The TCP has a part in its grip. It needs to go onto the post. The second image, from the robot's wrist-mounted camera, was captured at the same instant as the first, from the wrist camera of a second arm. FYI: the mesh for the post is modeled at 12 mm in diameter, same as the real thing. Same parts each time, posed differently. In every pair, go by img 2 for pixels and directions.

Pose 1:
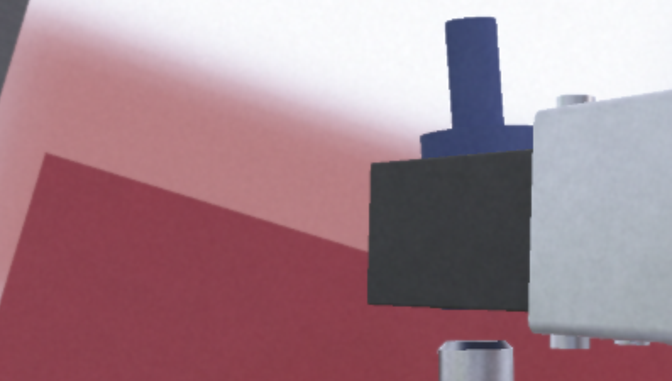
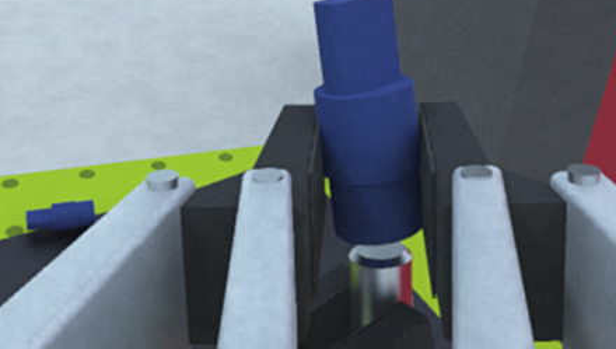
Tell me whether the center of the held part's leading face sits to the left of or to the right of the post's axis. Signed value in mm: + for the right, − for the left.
-0.1
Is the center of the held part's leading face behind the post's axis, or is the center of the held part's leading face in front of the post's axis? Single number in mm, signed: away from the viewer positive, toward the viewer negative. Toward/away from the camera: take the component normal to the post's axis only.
-3.2
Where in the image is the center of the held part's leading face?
(379, 226)

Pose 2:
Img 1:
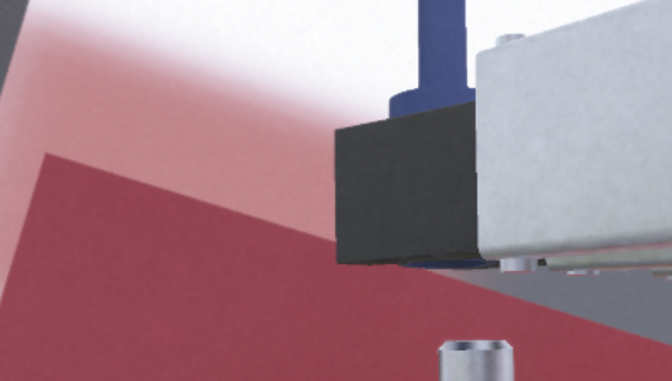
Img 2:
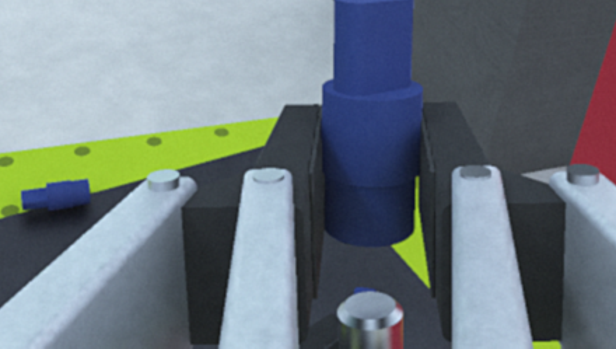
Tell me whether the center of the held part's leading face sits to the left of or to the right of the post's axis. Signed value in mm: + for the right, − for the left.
0.2
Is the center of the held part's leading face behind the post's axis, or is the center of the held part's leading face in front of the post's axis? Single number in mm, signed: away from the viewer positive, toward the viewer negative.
5.5
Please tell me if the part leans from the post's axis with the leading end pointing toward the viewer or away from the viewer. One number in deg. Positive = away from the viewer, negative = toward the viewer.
-2
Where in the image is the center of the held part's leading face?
(369, 227)
